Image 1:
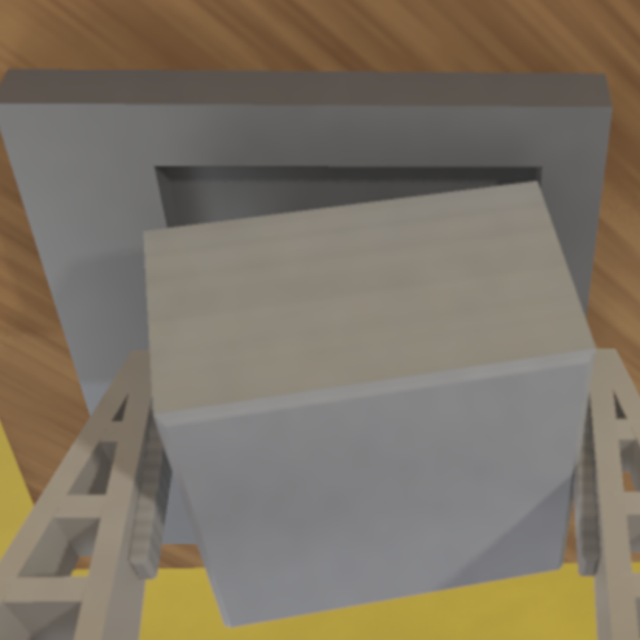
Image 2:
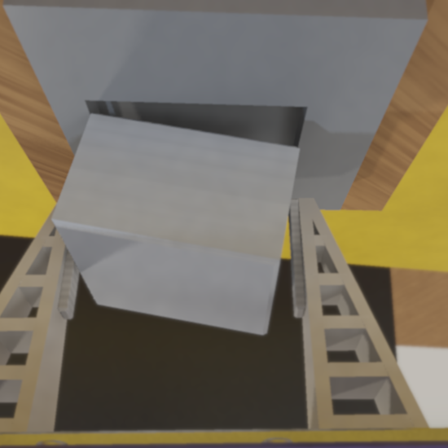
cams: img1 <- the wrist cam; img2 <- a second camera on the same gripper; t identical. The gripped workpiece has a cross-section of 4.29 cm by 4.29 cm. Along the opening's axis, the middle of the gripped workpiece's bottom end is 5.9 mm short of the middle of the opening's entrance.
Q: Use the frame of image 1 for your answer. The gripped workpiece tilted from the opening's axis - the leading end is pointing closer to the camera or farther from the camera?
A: Closer
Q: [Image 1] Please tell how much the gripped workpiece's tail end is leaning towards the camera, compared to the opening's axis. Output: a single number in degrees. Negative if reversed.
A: -5
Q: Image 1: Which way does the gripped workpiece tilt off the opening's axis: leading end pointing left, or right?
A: Left
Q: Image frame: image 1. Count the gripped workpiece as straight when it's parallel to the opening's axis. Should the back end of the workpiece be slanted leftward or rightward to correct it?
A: It should be slanted leftward.
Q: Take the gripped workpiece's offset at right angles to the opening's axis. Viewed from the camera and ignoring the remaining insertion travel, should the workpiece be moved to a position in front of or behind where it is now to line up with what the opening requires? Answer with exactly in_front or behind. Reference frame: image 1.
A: behind
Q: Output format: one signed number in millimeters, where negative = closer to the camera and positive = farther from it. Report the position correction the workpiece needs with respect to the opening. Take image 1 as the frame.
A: 2
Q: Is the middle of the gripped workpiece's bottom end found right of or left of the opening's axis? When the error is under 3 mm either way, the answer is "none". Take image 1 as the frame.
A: none
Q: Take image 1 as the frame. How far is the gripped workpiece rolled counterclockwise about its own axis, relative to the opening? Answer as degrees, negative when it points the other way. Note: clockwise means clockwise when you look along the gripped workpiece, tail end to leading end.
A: 1
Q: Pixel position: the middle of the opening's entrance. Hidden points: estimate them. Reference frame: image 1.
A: (359, 311)
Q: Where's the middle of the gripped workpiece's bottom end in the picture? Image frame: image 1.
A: (356, 330)
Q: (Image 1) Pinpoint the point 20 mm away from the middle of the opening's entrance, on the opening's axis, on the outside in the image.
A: (352, 425)
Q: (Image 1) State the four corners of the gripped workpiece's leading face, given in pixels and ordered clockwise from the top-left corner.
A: (153, 230), (526, 183), (511, 406), (215, 452)
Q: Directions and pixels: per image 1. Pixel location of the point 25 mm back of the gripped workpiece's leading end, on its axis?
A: (389, 496)
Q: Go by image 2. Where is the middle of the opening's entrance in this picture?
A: (200, 156)
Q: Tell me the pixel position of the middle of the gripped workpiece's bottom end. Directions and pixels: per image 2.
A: (199, 183)
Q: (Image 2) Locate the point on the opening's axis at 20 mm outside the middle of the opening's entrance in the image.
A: (197, 236)
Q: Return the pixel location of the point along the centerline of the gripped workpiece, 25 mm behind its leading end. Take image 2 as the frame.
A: (174, 280)
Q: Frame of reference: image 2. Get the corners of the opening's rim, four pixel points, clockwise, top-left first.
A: (84, 100), (307, 106), (286, 197), (119, 193)
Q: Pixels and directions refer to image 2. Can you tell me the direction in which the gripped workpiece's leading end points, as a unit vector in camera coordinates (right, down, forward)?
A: [0.18, -0.87, 0.45]
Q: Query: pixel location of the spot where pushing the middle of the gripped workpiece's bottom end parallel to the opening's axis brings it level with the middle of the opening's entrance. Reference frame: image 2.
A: (200, 160)
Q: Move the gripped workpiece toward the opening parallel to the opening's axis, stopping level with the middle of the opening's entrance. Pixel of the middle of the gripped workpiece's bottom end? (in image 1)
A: (358, 298)
